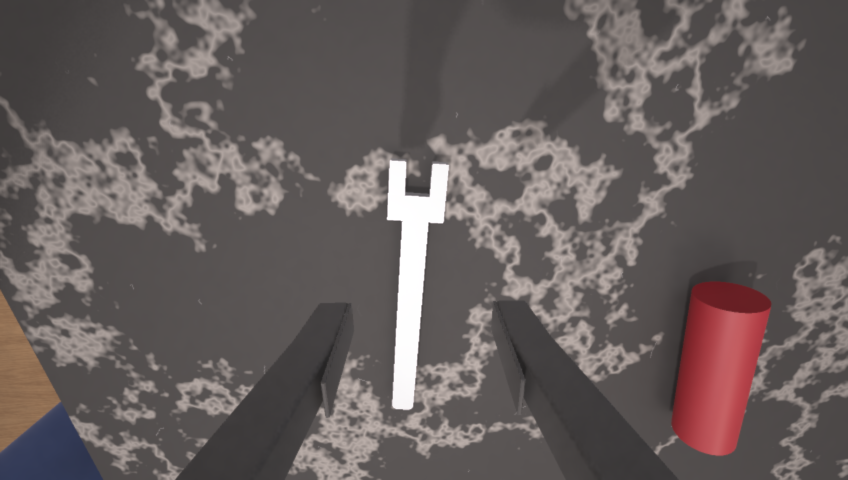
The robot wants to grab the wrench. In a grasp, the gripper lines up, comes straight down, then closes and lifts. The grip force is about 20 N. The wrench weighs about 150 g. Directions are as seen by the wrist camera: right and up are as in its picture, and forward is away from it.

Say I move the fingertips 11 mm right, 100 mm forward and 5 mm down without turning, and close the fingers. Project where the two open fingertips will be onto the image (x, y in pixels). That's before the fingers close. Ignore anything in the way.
(405, 289) and (479, 288)

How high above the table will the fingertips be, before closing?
4 mm

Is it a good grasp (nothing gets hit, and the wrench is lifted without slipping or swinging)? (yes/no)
no
